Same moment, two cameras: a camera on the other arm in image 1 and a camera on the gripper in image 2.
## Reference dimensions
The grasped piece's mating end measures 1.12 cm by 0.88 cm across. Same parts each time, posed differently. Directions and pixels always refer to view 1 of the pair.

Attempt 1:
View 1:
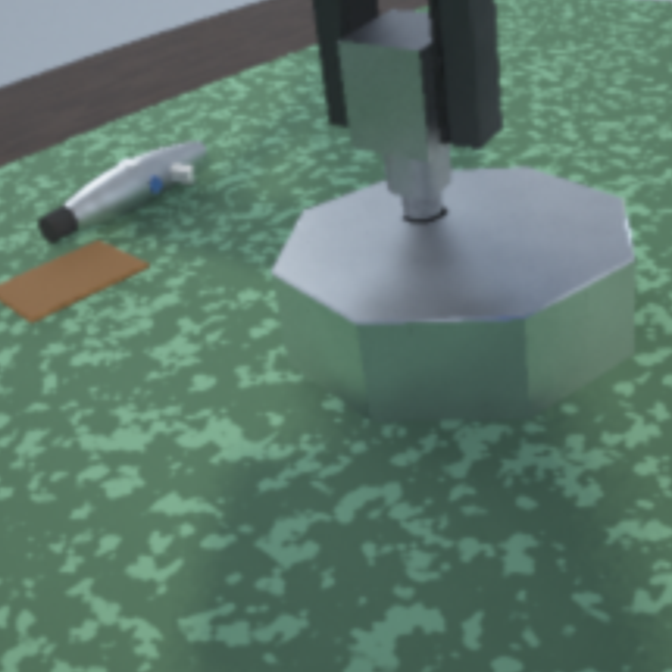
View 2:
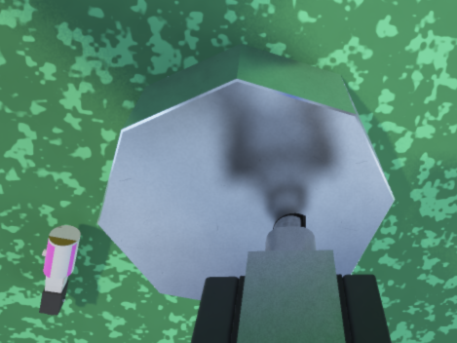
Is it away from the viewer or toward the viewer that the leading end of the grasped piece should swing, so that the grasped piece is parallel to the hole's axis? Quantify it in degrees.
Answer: 6.1° toward

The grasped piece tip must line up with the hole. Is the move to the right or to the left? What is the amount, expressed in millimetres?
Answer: 0 mm

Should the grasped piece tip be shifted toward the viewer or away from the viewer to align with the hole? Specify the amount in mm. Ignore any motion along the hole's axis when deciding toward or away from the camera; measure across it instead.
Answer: 2 mm away
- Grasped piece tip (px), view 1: (422, 209)
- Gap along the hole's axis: 2 mm

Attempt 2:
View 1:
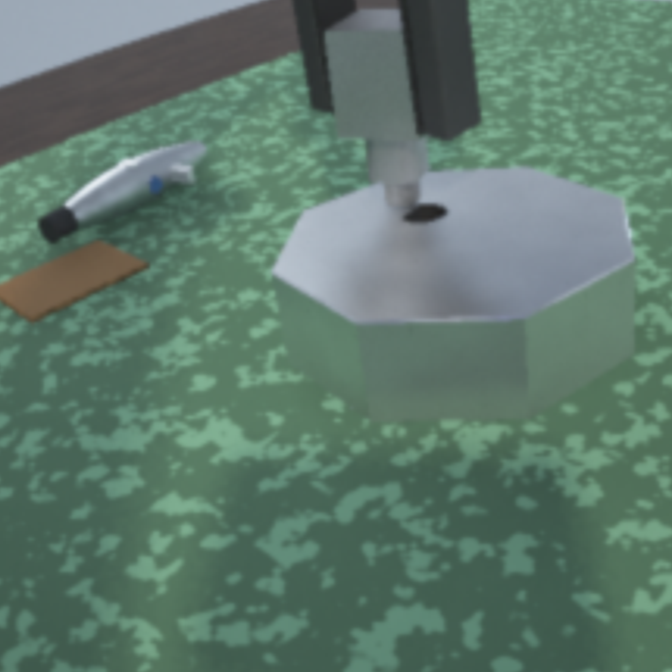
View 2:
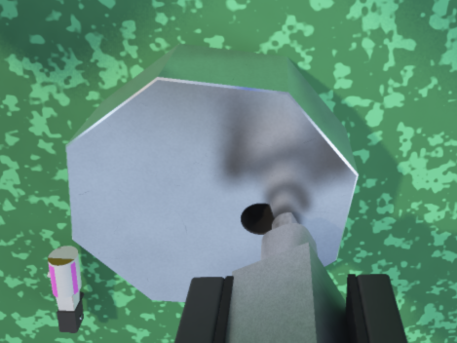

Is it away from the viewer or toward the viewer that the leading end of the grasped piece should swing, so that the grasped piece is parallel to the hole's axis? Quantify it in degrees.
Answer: 0.0°

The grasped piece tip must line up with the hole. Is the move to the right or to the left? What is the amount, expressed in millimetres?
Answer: 6 mm right

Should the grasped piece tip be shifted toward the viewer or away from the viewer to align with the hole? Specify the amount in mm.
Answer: 7 mm toward
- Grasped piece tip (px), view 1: (401, 199)
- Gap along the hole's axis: 2 mm

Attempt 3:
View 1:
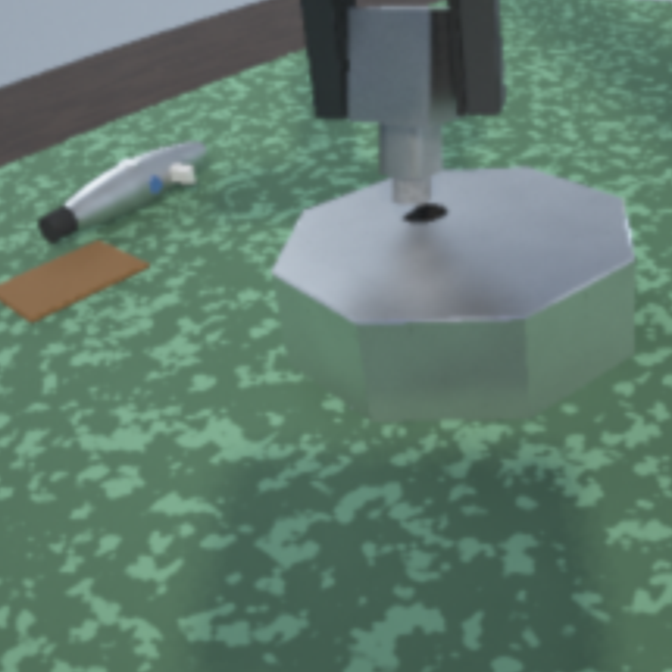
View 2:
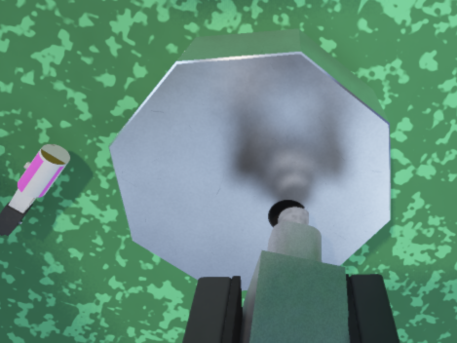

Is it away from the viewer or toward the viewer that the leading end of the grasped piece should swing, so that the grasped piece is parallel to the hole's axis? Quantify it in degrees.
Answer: 9.9° away

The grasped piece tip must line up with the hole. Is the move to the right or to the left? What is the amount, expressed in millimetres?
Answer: 3 mm right

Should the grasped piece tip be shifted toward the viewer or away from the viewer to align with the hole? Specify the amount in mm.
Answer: 3 mm away
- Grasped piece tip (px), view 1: (410, 200)
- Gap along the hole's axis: 5 mm

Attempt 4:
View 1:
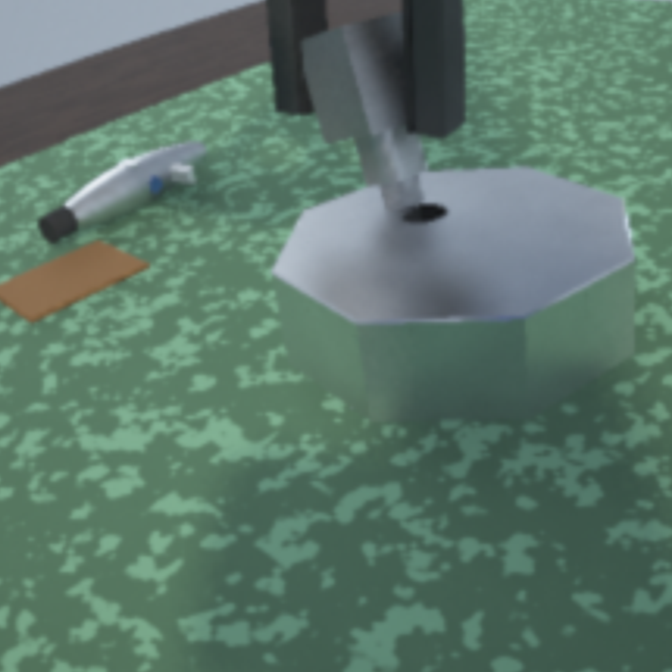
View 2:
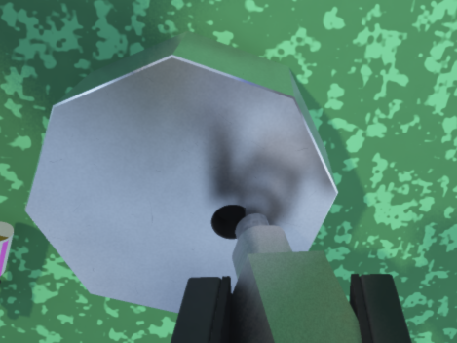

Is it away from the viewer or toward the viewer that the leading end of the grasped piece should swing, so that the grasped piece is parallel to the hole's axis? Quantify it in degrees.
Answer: 14.0° away

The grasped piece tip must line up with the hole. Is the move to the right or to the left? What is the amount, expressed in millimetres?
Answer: 5 mm right

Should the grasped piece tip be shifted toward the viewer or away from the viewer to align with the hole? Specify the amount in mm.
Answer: 4 mm toward
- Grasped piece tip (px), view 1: (405, 204)
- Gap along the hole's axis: 1 mm

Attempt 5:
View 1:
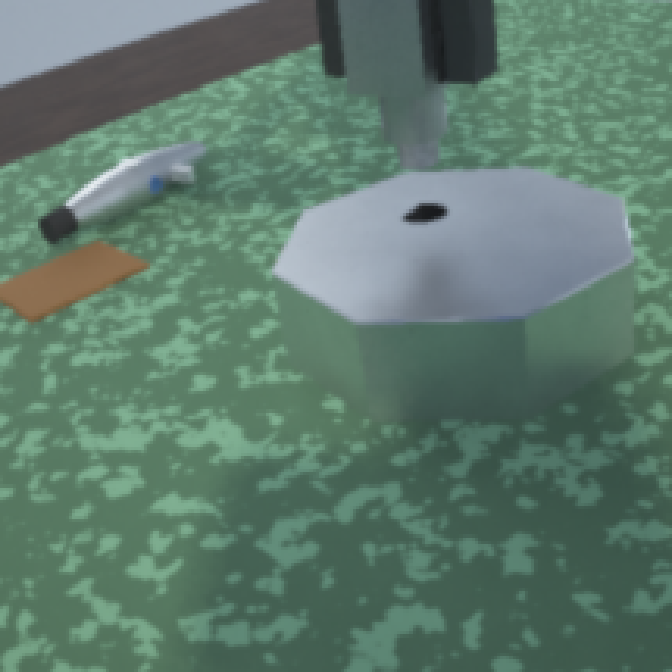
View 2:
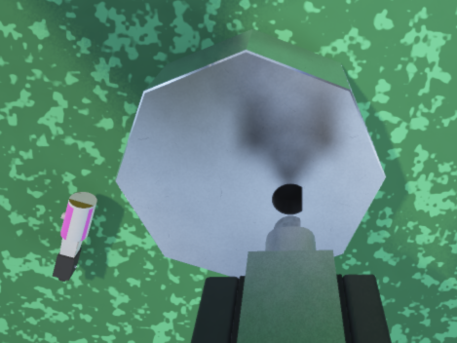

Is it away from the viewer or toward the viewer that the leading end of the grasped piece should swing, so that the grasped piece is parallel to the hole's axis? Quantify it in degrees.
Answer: 0.0°

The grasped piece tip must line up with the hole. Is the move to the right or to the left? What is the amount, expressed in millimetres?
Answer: 0 mm

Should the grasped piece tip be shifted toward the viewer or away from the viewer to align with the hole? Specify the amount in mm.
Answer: 0 mm
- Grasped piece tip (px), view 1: (418, 161)
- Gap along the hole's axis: 15 mm

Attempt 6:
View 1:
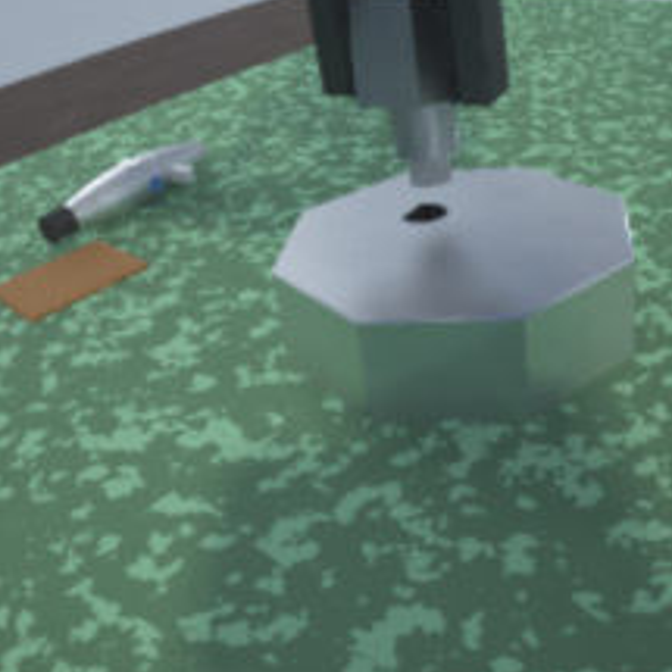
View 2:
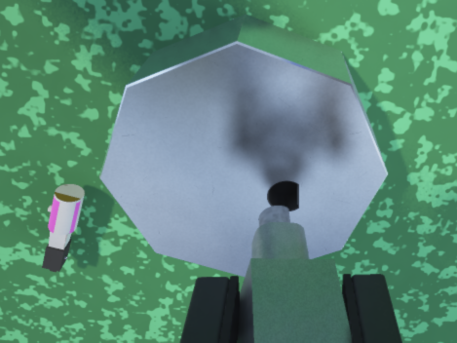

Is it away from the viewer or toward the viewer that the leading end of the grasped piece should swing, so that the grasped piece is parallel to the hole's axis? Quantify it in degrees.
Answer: 11.8° away

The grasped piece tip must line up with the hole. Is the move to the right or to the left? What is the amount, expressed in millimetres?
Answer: 3 mm left

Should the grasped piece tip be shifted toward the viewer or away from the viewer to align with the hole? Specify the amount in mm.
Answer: 2 mm away
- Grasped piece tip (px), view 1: (431, 183)
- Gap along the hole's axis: 9 mm
